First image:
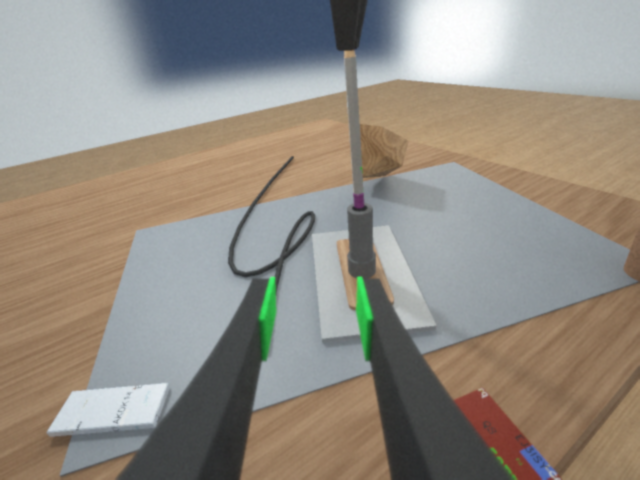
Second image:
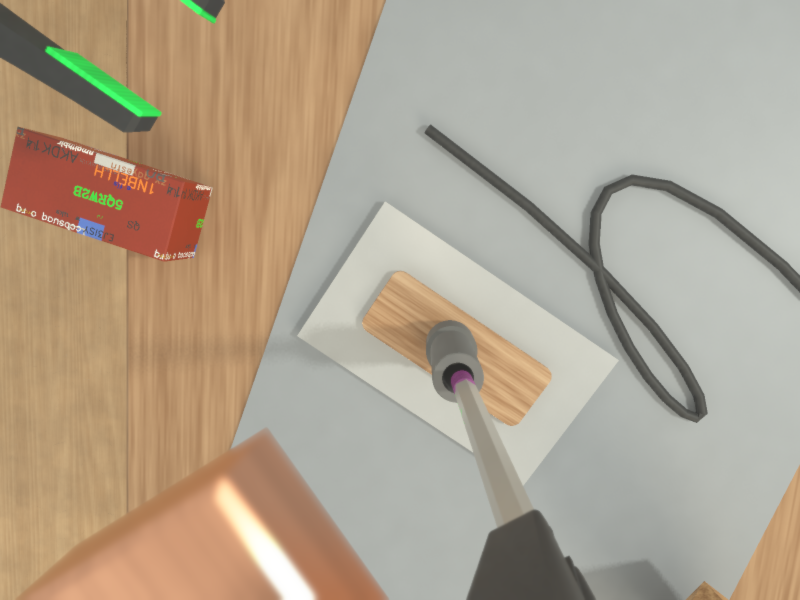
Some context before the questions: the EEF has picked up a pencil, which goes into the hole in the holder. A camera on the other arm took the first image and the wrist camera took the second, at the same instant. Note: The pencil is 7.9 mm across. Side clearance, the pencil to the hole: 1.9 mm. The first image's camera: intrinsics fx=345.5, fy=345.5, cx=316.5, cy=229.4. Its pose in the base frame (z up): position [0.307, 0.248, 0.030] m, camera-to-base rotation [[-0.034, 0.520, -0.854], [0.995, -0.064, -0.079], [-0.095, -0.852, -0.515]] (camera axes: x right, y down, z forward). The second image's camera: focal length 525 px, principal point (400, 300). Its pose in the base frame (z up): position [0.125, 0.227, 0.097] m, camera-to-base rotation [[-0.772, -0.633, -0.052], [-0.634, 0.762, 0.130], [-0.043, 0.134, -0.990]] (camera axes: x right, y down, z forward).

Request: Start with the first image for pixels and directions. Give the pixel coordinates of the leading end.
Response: (359, 206)

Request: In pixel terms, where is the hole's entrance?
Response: (359, 207)

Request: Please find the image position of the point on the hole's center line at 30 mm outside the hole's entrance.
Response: (358, 169)

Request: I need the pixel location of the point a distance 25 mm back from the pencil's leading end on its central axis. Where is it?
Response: (357, 174)

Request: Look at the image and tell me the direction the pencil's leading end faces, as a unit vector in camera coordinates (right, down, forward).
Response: [0.12, 0.87, 0.48]

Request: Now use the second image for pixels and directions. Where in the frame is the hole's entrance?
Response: (458, 378)

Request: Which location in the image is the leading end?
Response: (461, 380)

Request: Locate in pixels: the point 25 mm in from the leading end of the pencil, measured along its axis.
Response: (470, 402)

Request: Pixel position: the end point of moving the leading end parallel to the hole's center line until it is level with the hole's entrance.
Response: (461, 380)

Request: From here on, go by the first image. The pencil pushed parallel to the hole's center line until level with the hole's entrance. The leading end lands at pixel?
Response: (359, 207)

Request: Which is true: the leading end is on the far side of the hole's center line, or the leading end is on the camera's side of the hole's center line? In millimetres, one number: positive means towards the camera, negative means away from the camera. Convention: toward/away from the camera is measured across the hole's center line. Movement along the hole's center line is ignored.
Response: -1

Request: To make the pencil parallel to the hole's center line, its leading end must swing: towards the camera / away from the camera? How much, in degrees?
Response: 1.9° away

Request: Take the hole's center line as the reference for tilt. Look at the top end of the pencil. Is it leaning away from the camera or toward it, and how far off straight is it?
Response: Away from the camera, 1.9 degrees

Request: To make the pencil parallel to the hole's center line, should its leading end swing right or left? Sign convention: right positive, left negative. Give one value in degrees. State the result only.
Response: -1.4

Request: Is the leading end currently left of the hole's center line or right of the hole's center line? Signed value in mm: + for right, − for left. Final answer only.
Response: 0

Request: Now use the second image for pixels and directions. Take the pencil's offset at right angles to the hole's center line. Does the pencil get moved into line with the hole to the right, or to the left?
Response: left

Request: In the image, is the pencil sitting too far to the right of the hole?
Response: Yes
